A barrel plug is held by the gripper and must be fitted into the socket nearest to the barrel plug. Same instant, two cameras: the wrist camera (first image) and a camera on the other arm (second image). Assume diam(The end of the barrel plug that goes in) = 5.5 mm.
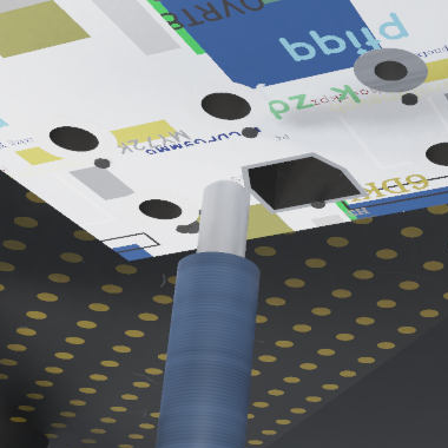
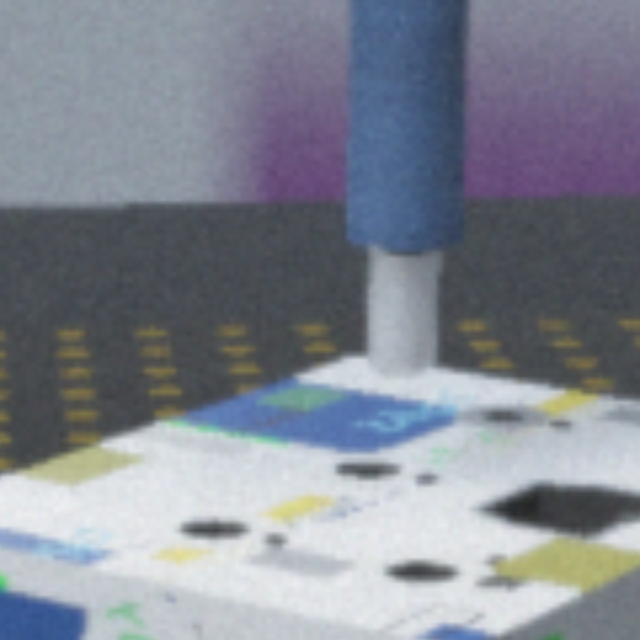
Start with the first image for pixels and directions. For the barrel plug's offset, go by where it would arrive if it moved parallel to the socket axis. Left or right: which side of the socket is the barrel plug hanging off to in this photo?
right

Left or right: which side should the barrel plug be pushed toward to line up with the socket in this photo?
left

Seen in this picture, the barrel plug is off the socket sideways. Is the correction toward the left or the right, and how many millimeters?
Toward the left, 1 mm

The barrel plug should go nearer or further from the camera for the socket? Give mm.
Nearer, 4 mm.
